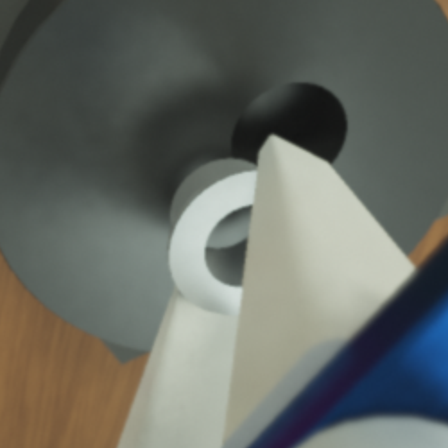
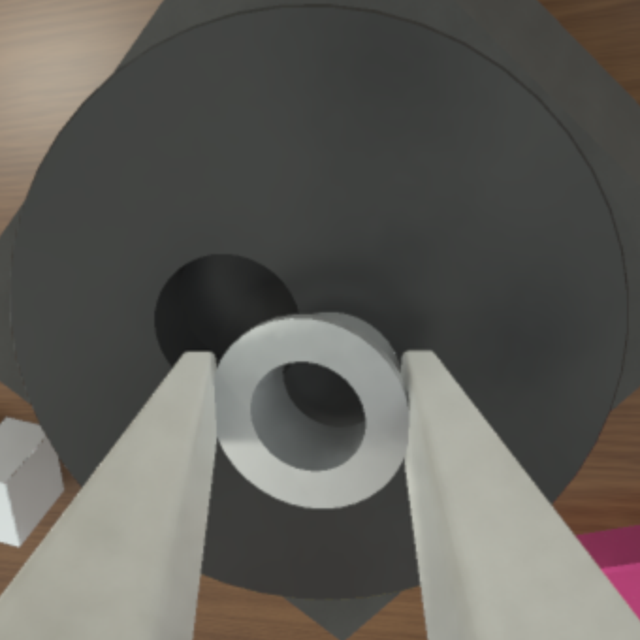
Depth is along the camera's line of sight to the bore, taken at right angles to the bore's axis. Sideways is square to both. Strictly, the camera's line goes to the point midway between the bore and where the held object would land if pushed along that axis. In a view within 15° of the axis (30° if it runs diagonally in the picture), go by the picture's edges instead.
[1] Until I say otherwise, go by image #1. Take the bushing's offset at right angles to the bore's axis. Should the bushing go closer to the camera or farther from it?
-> Closer
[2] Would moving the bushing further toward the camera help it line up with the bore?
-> Yes
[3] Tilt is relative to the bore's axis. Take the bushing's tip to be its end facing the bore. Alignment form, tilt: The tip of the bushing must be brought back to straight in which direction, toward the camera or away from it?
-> The tip must be brought back 7° toward the camera.
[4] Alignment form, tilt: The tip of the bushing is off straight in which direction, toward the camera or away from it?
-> The tip is off straight by 7° away from the camera.
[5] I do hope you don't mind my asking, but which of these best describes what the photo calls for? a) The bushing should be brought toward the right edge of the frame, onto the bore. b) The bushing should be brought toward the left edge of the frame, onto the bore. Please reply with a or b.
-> a
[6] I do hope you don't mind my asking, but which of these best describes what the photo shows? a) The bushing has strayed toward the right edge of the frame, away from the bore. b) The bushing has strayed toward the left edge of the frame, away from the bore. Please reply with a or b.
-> b
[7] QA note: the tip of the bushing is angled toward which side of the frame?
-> Left
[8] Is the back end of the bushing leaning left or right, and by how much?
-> Right, 8°
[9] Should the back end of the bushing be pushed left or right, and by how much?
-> Left, 8°
